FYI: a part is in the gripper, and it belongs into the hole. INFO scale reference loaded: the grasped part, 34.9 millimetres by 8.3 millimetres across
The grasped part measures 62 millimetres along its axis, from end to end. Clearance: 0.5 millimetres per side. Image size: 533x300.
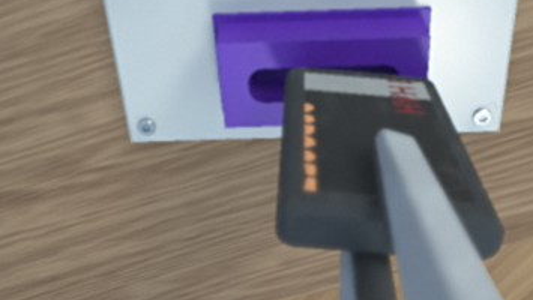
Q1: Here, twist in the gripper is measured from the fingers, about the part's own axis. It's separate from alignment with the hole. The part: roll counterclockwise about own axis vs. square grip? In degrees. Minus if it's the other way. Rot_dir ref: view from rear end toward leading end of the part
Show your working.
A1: Across its leading end, its midline runs from (291, 81) to (428, 92)
Square in the fingers, that would run from (294, 65) to (423, 107)
So it's rolled about 14° counterclockwise
Answer: 14
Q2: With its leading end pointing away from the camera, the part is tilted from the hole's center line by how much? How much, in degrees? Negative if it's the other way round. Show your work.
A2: If it were straight, the part would be seen about 28° from end-on
It's seen about 22° from end-on
Its rear end leans 28 - 22 = 6° closer to the camera, so its leading end points farther from the camera
Answer: 6
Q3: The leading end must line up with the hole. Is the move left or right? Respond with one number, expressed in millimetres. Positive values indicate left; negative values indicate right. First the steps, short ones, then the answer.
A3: Leading end at (360, 87), hole at (324, 84)
Gap along the axis ≈ 2.6 mm
Pushed straight in, it lands at (359, 81)
Its miss has a component of 35.4 px right
Scale that way ≈ 4.26 px/mm
Offset = 35.4 / 4.26 = 8.3 mm
Answer: 8.3
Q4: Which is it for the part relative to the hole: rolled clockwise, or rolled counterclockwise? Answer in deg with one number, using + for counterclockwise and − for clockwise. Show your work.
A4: Across its leading end, its midline runs from (291, 81) to (428, 92)
Matched to the hole, that would run from (291, 89) to (429, 84)
So it's rolled about 7° clockwise
Answer: -7
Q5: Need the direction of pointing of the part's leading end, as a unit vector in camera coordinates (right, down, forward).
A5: [0.00, -0.44, 0.90]
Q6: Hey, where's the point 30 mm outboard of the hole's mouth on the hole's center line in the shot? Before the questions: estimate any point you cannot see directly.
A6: (328, 153)
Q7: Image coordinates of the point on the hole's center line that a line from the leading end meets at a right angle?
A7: (324, 89)
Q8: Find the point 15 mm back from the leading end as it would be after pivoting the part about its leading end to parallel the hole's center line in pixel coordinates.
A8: (365, 119)
